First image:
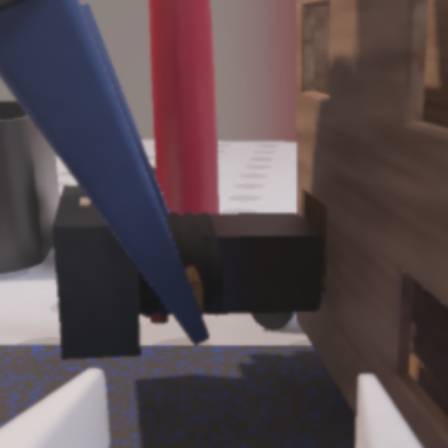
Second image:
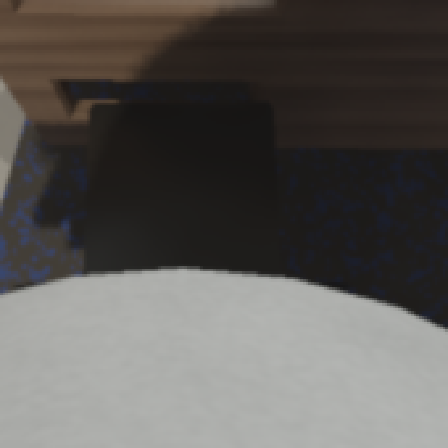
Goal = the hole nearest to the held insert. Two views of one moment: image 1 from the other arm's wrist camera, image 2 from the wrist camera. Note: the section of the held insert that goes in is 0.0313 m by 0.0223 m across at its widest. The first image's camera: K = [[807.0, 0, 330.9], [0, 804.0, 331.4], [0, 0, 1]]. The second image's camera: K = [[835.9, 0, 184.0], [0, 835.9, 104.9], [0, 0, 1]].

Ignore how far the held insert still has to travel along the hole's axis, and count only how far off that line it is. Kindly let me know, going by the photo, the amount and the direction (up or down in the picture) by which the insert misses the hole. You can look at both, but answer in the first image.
Down, 6.4 mm
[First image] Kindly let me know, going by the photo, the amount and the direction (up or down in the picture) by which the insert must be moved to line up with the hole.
Up, 6.4 mm
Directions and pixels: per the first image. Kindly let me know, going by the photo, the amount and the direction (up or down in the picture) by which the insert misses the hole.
Down, 6.4 mm
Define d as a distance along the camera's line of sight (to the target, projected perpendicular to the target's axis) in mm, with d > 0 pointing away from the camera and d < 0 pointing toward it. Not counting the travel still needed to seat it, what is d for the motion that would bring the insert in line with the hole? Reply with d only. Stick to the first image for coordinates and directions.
2.7
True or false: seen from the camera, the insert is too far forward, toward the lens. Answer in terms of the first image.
True
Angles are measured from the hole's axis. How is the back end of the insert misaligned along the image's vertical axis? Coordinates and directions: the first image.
Tilted up
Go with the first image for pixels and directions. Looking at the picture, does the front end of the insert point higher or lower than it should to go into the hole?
lower
